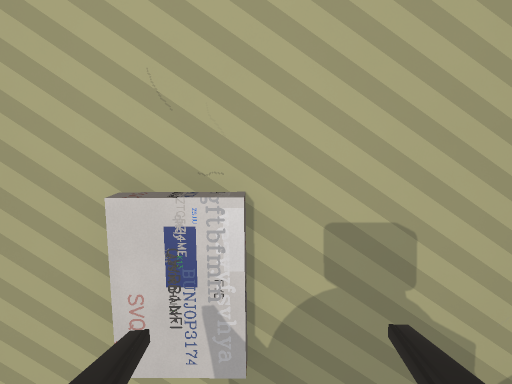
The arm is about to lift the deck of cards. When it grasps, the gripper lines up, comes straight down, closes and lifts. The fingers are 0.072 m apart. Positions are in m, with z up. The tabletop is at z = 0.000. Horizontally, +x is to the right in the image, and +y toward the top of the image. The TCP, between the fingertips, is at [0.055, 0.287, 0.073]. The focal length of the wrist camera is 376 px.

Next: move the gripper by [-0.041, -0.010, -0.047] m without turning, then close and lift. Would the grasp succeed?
No

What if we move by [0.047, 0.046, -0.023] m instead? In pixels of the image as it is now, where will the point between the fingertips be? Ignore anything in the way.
[405, 174]

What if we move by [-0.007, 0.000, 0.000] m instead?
[246, 332]

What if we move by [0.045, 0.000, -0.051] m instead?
[370, 273]
